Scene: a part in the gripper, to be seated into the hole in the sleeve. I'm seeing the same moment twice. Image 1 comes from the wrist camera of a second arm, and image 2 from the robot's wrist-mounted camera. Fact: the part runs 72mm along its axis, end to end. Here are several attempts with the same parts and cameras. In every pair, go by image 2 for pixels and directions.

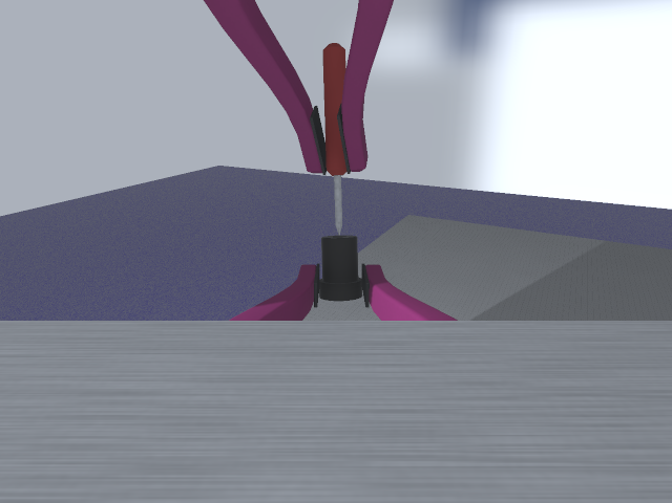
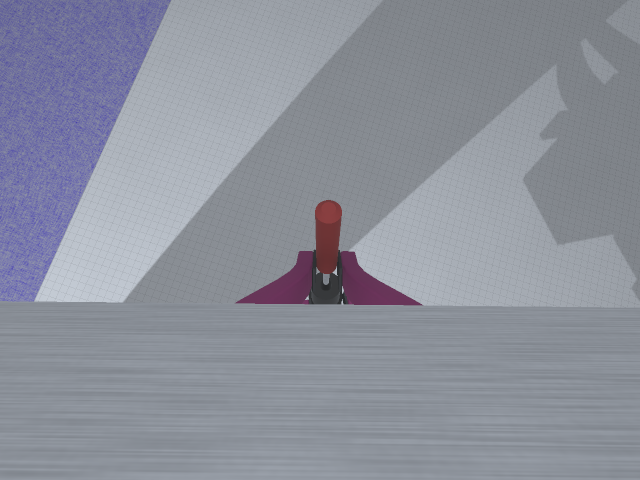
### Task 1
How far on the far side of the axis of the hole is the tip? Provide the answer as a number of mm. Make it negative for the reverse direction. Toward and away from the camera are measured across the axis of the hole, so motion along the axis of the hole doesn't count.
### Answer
0.0

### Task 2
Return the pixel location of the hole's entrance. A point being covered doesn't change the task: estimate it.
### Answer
(325, 284)

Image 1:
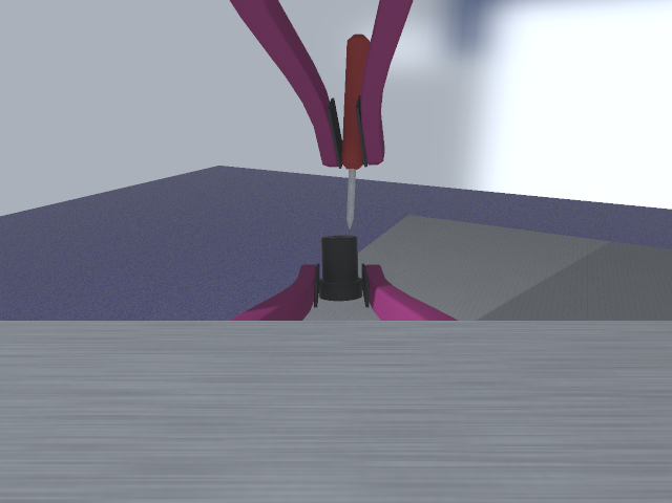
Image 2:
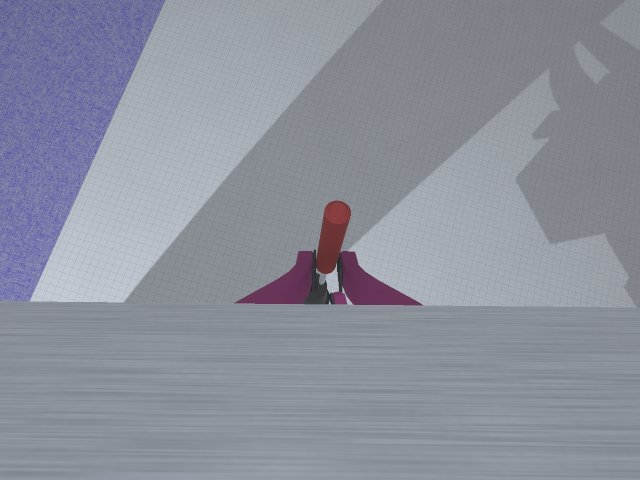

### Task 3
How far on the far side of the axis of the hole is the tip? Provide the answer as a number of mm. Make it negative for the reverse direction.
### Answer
-0.2

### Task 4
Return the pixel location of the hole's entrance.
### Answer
(312, 286)

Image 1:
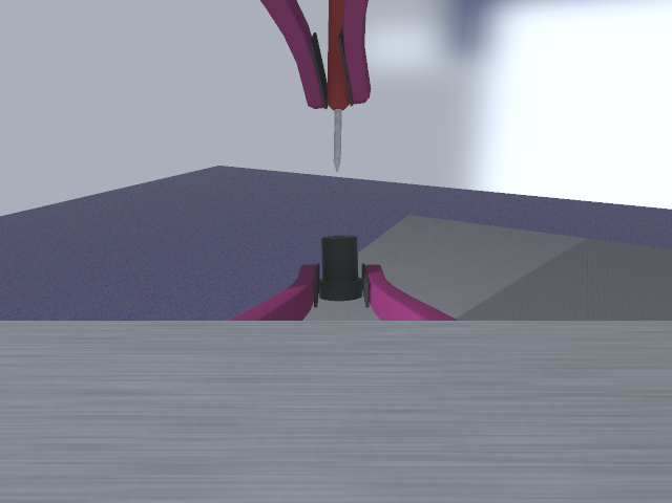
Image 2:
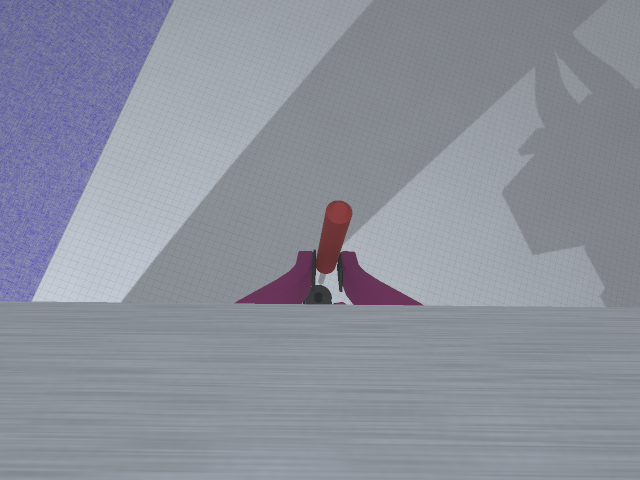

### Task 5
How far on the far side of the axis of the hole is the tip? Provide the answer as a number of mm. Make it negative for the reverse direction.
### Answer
-1.5

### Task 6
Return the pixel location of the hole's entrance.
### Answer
(318, 297)
